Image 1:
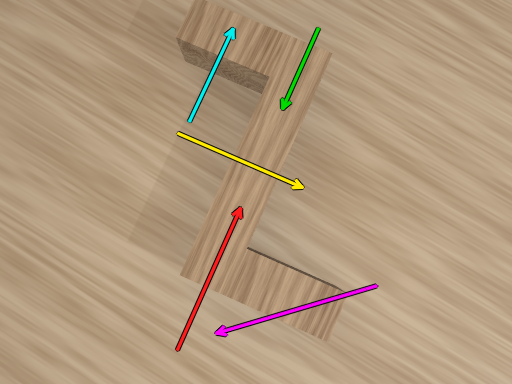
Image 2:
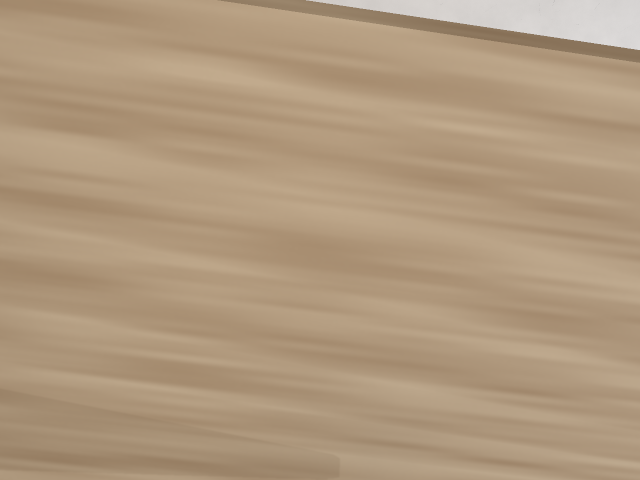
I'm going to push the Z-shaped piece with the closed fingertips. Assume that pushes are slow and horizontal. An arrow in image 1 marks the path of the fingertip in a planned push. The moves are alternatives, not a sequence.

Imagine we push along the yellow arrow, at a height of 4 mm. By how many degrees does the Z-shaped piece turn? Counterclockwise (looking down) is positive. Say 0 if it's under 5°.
0

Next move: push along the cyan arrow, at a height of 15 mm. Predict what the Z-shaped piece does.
It slides, and turns clockwise by about 10° (seen from above).

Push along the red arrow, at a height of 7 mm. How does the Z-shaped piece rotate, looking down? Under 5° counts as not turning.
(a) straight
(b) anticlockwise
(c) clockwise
a

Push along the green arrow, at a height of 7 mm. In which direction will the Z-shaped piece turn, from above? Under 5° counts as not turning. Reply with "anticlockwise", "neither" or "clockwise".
neither
